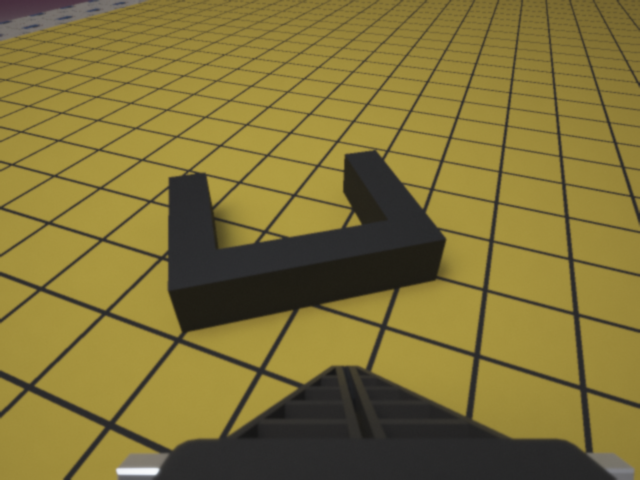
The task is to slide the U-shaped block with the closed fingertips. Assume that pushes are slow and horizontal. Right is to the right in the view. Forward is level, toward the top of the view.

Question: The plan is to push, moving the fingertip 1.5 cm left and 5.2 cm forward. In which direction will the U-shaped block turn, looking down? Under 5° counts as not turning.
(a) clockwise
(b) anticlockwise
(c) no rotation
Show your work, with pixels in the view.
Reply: The push goes from (344, 371) to (306, 272).
In the view, it goes mostly up.
The center of mass is at (300, 238). Projected to the push's height, it's at (300, 249).
The push's line passes through the center of mass.
Pushing up, through the center of mass, slides it with almost no turn.
Answer: c
